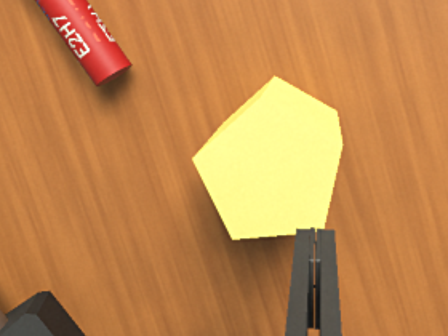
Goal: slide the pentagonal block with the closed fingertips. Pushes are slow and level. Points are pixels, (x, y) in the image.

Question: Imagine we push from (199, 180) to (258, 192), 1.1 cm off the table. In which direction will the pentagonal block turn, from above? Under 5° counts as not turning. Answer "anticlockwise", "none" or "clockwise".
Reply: anticlockwise

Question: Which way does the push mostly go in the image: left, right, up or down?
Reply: right
